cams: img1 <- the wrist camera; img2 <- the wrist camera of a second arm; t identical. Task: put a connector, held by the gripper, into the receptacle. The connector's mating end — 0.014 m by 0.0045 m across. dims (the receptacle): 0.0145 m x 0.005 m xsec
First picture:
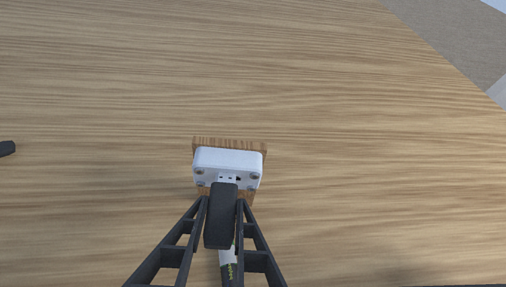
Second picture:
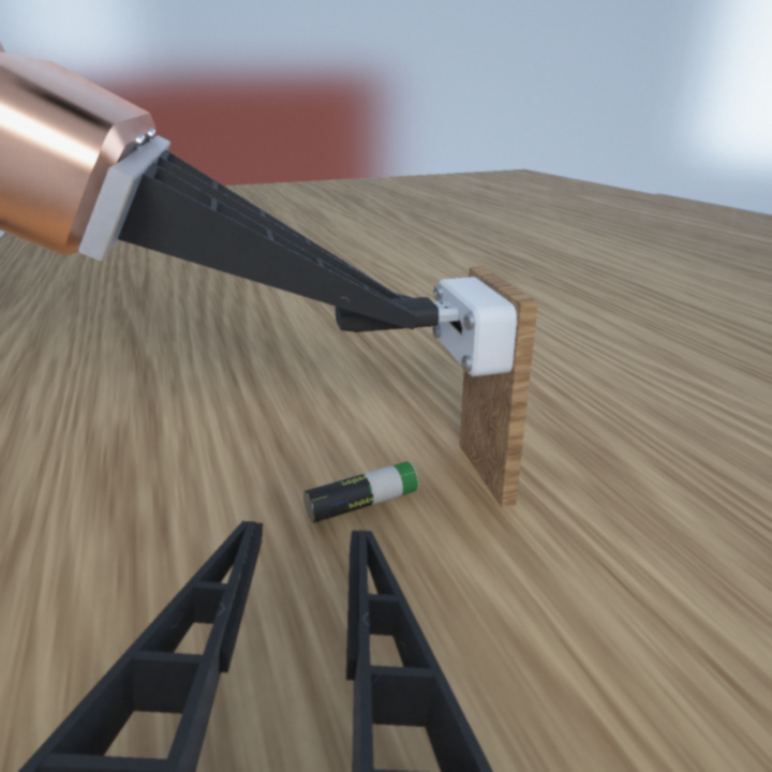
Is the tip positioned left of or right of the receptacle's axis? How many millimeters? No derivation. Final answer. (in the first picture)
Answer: Left, 3 mm
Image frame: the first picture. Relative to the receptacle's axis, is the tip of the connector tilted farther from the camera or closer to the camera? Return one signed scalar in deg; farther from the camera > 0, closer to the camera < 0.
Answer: 1
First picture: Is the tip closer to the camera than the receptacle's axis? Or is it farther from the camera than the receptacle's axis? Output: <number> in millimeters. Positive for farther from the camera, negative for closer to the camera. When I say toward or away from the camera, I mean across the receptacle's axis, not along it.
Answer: -5
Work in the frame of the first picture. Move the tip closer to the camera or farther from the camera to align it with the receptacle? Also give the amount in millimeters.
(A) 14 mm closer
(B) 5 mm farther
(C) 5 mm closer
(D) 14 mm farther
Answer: B
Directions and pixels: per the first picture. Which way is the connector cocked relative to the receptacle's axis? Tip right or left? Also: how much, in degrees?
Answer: 0°
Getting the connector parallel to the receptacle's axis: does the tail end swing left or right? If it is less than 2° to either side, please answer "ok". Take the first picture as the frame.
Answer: ok
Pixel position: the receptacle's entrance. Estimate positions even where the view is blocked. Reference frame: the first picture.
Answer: [230, 177]
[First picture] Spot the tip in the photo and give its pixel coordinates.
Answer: [226, 174]
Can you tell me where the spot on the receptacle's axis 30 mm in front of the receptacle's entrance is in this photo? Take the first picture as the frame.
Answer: [226, 219]
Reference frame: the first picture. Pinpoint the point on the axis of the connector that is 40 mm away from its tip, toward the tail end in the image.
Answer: [219, 232]
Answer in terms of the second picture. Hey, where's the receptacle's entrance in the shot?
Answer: [455, 322]
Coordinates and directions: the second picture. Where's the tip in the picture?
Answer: [453, 309]
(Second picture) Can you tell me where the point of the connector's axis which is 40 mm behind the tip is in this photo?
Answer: [358, 316]
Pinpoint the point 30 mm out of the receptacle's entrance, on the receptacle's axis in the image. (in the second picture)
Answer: [385, 329]
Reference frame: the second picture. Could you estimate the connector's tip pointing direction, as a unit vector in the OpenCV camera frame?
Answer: [0.97, -0.10, 0.22]
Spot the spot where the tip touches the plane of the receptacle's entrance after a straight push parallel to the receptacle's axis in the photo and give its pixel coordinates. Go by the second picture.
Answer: [453, 309]
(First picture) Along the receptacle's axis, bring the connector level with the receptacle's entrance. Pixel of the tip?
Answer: [226, 173]
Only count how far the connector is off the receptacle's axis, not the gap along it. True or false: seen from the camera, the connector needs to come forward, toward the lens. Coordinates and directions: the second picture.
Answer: True
